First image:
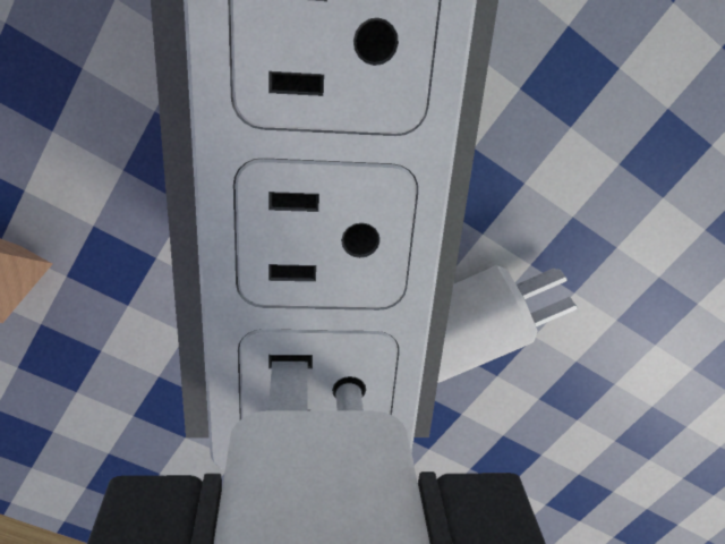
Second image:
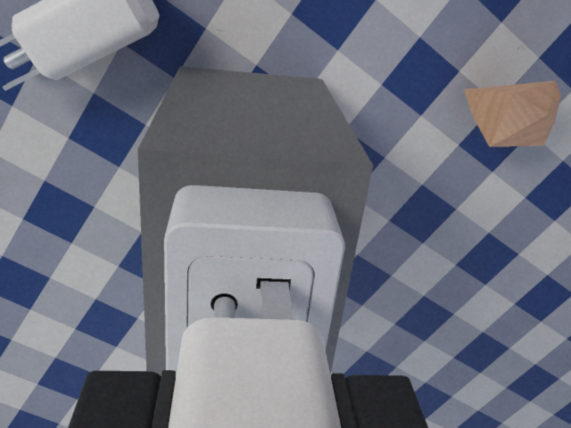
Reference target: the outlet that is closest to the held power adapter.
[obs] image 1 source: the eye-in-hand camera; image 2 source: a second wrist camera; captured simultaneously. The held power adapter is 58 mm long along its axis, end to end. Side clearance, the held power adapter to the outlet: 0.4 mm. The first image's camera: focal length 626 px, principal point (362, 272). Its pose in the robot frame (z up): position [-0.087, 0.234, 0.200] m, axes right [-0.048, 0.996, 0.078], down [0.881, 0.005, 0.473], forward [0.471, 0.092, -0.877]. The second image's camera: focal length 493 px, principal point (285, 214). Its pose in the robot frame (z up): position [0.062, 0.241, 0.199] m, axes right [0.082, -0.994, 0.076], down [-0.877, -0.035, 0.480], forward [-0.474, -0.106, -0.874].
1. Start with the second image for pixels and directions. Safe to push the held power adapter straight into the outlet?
Yes. It's lined up and straight, so slide it straight in.
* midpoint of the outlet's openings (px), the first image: (317, 389)
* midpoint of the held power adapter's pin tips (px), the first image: (317, 391)
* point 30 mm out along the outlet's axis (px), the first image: (321, 523)
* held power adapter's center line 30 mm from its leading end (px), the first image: (319, 526)
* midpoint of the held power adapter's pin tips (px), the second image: (249, 304)
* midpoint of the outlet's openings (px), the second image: (249, 305)
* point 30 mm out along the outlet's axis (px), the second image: (251, 410)
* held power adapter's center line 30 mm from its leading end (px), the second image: (252, 409)
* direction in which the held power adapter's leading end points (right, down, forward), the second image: [-0.08, -0.48, 0.88]
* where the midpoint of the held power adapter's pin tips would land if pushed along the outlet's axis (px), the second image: (249, 304)
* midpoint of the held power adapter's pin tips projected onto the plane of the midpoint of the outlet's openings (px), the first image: (317, 391)
